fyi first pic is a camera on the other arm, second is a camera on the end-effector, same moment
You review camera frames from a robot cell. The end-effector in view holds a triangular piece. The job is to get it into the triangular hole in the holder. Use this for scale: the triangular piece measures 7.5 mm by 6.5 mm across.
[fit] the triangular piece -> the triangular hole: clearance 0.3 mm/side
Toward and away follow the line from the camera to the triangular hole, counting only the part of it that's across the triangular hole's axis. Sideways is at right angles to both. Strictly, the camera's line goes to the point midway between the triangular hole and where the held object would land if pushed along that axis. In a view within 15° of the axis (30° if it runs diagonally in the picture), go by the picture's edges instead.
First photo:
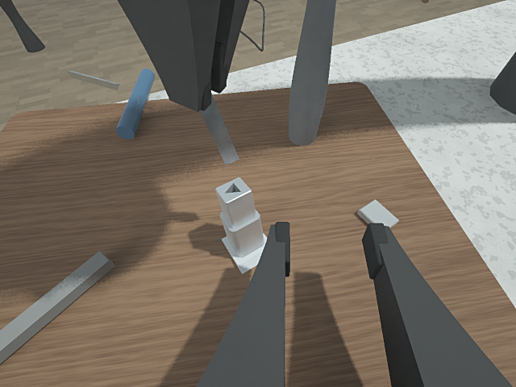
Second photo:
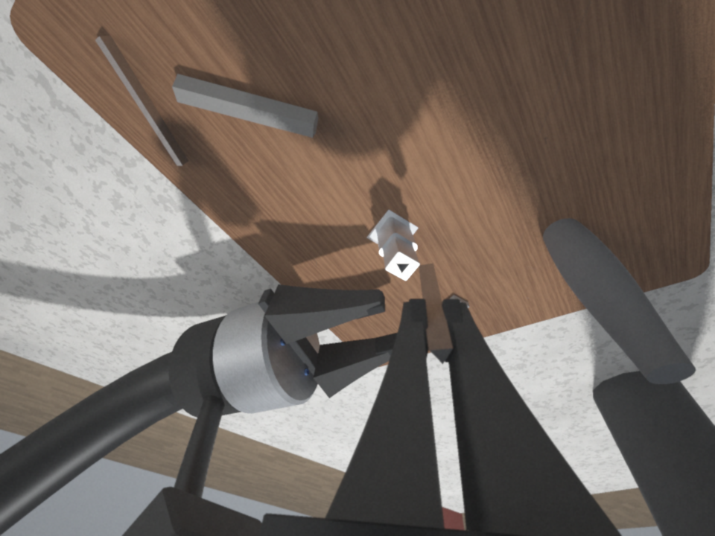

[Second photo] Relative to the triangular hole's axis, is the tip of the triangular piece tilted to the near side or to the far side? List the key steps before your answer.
If it were straight, the triangular piece would be seen about 33° from end-on
It's seen about 26° from end-on
Its rear end leans 33 - 26 = 7° to the near side, so its tip points to the far side
Answer: far side
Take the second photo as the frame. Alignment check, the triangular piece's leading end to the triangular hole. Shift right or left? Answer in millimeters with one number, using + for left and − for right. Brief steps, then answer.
Tip at (426, 268), triangular hole at (402, 266)
Gap along the axis ≈ 9.7 mm
Pushed straight in, it lands at (422, 258)
Its miss has a component of 21.7 px right
Scale that way ≈ 1.85 px/mm
Offset = 21.7 / 1.85 = 11.7 mm
Answer: 11.7
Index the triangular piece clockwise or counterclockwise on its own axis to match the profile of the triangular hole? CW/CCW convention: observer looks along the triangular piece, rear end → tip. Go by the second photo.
clockwise
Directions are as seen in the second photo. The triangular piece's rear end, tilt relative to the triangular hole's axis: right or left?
left
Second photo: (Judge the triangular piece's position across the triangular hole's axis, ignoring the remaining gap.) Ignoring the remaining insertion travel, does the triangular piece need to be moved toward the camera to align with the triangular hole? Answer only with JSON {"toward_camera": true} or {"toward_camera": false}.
{"toward_camera": false}
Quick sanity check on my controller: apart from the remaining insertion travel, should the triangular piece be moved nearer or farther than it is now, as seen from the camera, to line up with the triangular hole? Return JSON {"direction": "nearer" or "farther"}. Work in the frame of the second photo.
{"direction": "farther"}
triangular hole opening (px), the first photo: (232, 189)
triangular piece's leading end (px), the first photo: (231, 159)
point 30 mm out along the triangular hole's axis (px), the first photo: (219, 138)
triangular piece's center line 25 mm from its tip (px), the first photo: (213, 118)
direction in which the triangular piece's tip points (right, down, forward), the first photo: [0.24, 0.63, 0.74]
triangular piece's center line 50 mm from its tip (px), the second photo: (436, 327)
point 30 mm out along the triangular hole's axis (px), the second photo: (411, 299)
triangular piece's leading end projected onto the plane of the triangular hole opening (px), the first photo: (234, 174)
